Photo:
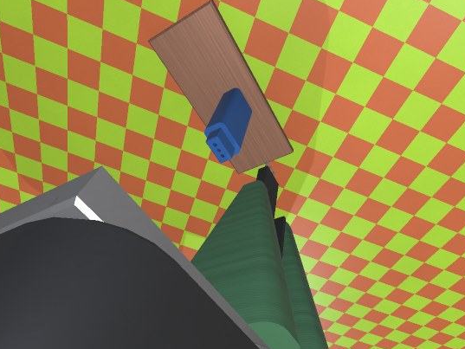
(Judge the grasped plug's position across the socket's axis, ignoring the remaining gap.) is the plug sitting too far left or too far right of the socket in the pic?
too far right
